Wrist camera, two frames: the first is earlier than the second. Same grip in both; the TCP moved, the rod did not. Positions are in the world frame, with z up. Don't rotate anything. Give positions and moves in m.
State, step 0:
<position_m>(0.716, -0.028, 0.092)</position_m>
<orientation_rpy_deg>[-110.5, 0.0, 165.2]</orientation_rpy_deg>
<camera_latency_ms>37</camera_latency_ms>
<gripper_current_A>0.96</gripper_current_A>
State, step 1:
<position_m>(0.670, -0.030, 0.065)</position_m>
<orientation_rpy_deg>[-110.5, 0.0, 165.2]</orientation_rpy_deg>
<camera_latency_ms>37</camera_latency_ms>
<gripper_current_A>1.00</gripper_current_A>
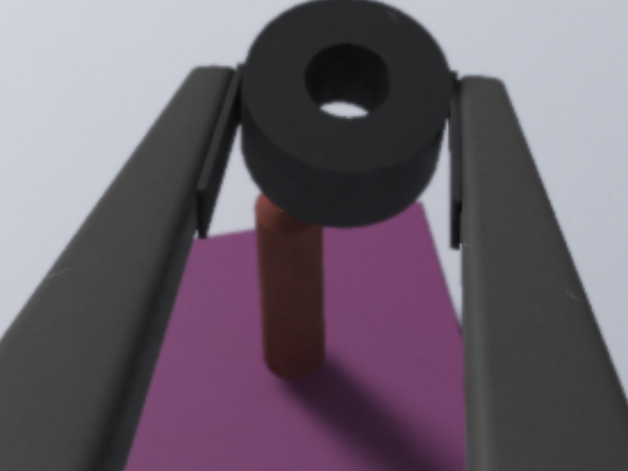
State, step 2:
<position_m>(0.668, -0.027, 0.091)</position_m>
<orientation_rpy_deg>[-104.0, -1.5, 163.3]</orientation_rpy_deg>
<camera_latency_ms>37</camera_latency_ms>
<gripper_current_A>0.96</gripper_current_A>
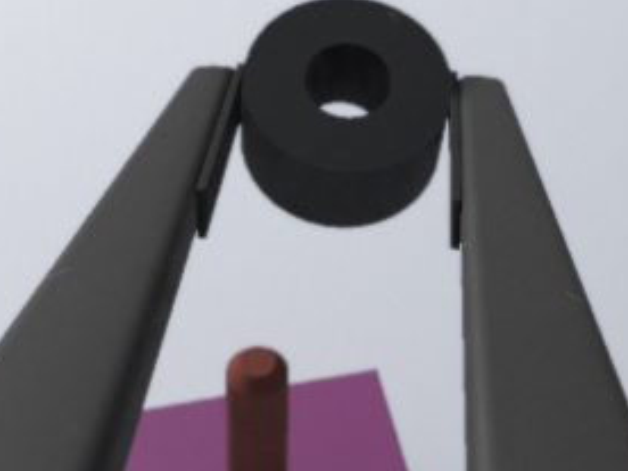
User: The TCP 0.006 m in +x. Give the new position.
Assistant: (0.674, -0.027, 0.091)
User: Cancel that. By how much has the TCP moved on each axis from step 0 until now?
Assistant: (-0.048, 0.001, -0.001)
